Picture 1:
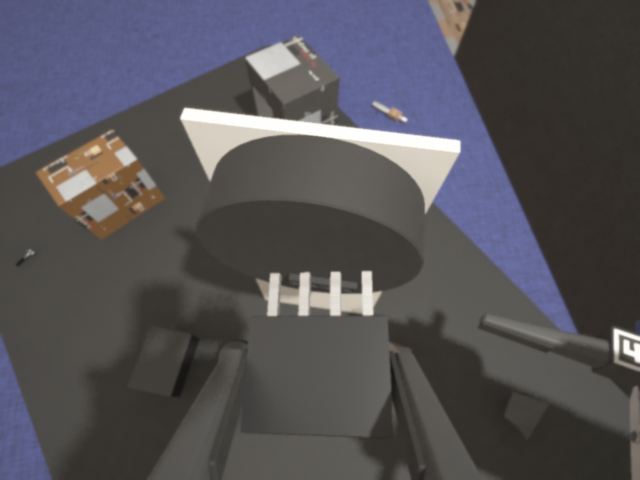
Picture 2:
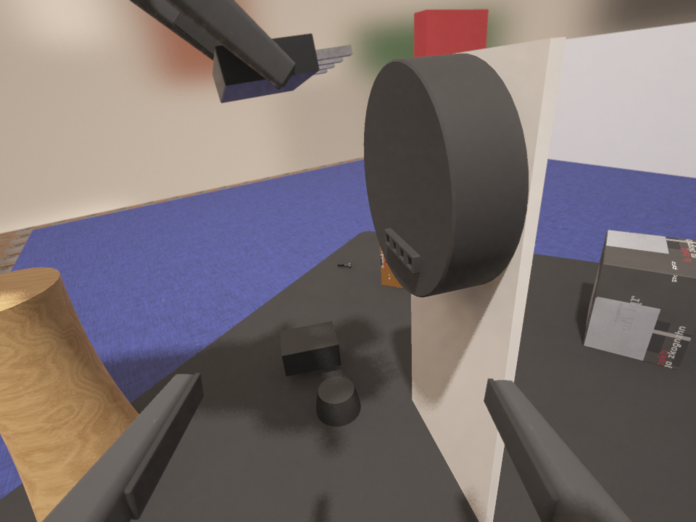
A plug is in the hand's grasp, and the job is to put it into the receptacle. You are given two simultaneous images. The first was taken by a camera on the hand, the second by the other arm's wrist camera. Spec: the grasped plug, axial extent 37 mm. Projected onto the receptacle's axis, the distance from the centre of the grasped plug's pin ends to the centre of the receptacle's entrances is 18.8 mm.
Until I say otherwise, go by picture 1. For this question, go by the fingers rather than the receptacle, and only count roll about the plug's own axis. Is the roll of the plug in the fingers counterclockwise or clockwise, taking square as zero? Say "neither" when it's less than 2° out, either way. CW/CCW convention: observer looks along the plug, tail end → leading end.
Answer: counterclockwise
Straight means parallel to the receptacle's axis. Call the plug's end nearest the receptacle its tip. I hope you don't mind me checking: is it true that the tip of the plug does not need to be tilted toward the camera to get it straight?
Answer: Yes
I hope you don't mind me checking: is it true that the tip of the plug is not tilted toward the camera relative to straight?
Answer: No
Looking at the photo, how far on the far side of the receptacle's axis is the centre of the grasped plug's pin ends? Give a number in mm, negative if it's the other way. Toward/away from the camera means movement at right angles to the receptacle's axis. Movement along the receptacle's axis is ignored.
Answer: -70
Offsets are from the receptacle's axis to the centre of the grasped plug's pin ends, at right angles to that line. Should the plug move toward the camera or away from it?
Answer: away
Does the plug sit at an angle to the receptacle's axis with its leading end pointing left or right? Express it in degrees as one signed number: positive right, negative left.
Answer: -7.2
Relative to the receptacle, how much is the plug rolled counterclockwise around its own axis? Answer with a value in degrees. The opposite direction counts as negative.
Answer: 8.2
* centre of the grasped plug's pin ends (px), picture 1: (320, 273)
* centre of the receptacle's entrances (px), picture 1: (322, 286)
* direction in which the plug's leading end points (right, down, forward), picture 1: [0.02, -0.93, 0.37]
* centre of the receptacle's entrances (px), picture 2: (397, 249)
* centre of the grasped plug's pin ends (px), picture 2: (337, 60)
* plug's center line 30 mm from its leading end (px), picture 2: (242, 75)
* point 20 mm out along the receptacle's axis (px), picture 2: (350, 258)
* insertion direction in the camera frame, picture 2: [0.96, -0.19, 0.19]
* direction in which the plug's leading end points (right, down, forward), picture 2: [0.92, -0.29, 0.27]
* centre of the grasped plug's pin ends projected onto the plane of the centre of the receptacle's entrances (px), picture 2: (393, 55)
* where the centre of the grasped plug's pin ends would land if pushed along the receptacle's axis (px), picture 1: (330, 211)
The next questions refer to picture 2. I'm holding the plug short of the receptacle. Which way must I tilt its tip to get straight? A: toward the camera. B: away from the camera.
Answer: A
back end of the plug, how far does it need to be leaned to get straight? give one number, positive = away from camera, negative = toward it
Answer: +6.1°
